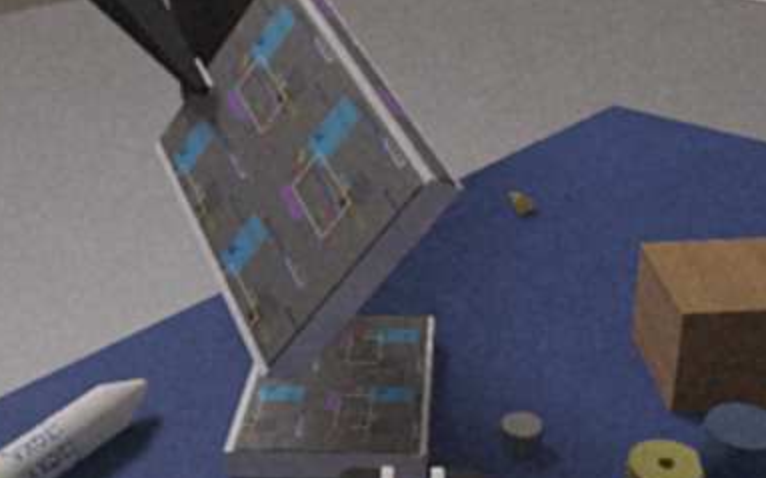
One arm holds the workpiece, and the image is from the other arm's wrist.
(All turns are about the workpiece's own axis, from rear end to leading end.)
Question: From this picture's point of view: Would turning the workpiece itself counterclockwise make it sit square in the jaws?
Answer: Yes

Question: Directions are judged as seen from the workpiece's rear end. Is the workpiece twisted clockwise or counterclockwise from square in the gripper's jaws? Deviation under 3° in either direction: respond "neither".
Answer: Counterclockwise
